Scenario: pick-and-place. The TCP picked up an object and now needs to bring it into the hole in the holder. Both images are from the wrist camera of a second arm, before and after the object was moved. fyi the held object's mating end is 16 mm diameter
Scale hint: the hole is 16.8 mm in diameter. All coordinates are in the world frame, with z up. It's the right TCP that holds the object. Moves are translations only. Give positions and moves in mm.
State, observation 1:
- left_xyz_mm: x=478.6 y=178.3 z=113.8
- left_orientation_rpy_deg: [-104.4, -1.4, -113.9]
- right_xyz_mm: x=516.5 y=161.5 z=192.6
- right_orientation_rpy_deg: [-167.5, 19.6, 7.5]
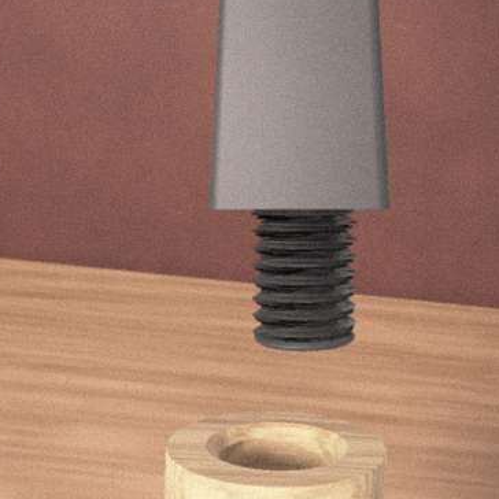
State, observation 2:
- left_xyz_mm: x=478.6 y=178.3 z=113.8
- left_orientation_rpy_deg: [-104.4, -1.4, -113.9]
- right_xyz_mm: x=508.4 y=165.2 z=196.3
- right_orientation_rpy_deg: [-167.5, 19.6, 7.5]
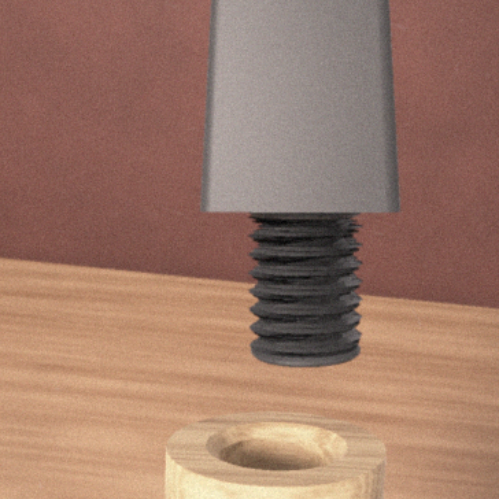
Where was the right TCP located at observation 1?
x=516.5 y=161.5 z=192.6
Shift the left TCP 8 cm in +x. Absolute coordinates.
x=558.6 y=178.3 z=113.8
